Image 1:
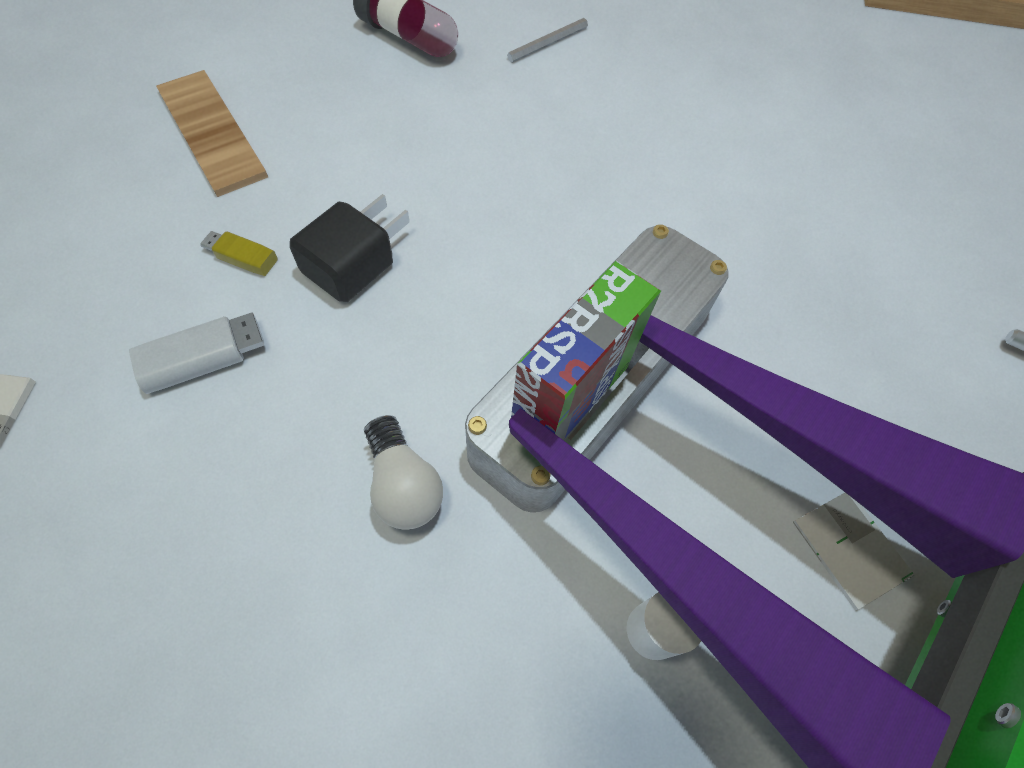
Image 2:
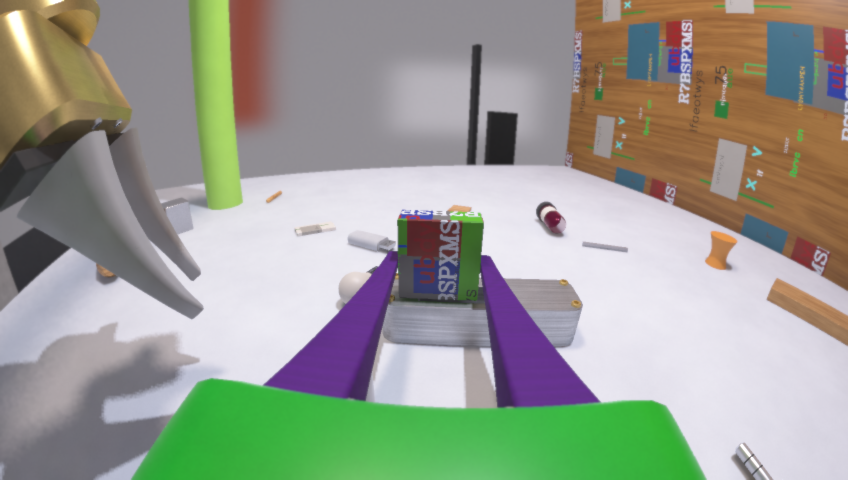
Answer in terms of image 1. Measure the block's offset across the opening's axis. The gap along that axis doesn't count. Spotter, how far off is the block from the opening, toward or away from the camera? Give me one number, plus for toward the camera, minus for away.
+11 mm
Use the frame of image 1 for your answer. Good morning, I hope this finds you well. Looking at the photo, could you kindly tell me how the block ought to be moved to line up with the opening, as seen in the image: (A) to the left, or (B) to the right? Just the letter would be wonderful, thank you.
B
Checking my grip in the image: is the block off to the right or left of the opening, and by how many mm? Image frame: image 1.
Left, 4 mm
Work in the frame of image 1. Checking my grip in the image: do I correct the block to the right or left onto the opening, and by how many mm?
Right, 4 mm
